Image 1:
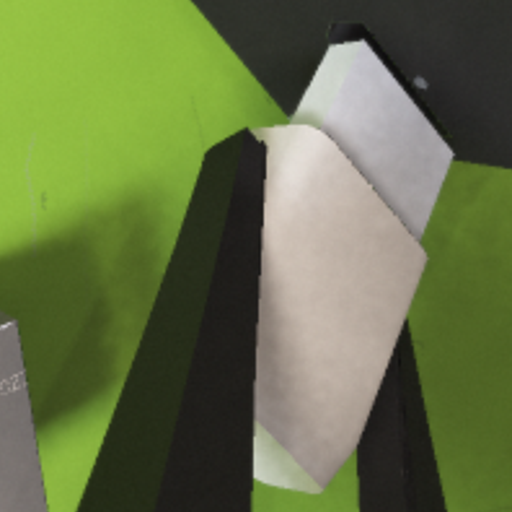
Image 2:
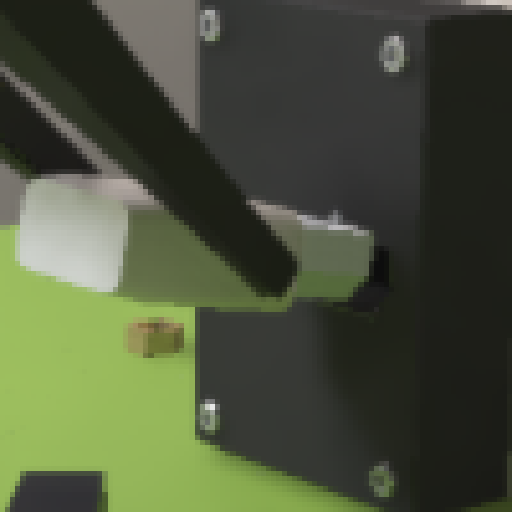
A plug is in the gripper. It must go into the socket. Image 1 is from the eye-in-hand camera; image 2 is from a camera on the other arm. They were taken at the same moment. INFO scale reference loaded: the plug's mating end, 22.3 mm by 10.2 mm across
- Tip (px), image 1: (382, 99)
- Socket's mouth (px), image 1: (382, 78)
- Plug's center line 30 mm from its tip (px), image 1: (289, 301)
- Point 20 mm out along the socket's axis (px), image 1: (304, 196)
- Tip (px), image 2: (317, 255)
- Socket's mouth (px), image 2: (336, 271)
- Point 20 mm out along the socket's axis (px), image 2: (231, 290)
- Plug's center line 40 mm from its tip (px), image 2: (100, 237)
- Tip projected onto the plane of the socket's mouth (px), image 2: (336, 252)
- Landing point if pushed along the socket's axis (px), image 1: (395, 78)
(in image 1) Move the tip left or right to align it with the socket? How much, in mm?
Left, 2 mm
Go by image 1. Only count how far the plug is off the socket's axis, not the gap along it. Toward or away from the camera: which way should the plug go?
Away from the camera
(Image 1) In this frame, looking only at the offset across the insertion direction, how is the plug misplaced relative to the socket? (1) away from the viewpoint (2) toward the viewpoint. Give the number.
2
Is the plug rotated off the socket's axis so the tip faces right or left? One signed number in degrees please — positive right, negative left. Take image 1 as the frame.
-7
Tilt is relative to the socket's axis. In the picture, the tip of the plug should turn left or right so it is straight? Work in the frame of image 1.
right
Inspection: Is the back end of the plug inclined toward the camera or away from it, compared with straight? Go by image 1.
The back end is inclined 9° toward the camera.
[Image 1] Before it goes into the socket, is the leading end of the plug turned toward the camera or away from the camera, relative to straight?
away
